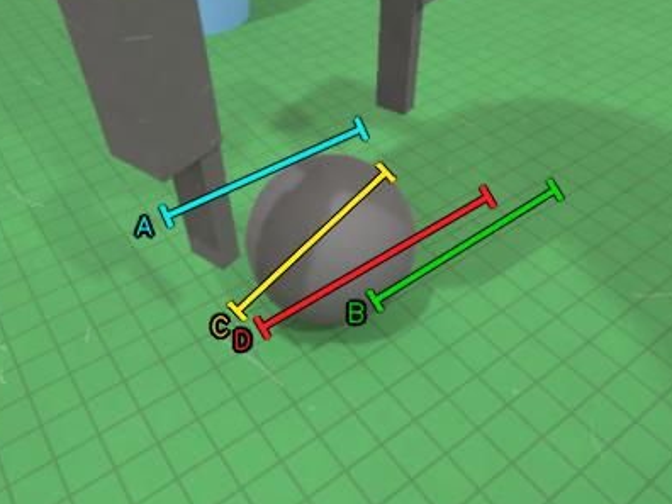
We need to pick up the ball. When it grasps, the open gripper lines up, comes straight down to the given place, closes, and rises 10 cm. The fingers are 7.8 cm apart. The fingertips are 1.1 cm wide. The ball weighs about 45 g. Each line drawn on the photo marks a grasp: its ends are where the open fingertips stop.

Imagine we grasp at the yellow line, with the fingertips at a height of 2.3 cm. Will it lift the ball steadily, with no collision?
Yes.
